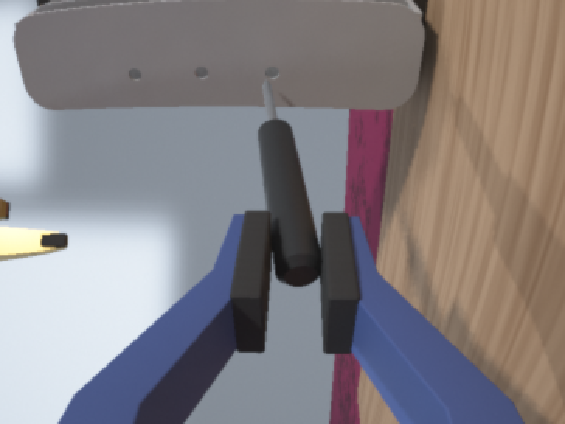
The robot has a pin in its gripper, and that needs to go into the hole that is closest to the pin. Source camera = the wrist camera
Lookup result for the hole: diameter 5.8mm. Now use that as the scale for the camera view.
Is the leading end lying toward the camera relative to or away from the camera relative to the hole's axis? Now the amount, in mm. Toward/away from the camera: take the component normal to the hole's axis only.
Away, 3.1 mm
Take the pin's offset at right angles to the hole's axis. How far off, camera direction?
3.1 mm too far from the camera.
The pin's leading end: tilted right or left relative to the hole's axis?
Left
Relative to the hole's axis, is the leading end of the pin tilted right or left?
Left
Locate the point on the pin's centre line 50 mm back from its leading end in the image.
(277, 149)
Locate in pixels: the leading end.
(265, 80)
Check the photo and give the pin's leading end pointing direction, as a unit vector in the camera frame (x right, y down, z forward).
[-0.15, -0.65, 0.75]
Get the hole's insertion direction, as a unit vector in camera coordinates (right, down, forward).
[0.00, -0.64, 0.77]
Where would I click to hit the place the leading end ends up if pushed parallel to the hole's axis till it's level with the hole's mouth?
(266, 78)
